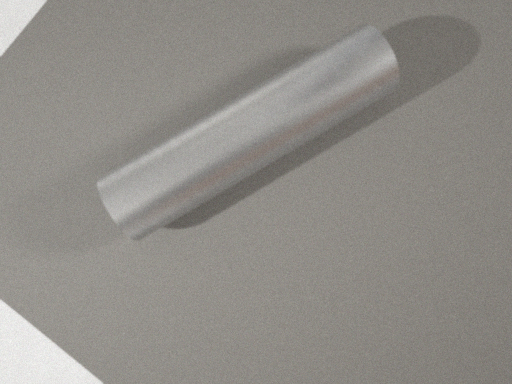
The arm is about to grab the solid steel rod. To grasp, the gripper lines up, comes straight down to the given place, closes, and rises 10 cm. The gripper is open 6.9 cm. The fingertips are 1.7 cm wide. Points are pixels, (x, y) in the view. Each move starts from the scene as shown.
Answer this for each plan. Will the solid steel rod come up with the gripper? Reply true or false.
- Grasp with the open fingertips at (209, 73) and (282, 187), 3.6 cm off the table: false
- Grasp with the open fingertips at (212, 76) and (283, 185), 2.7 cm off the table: false
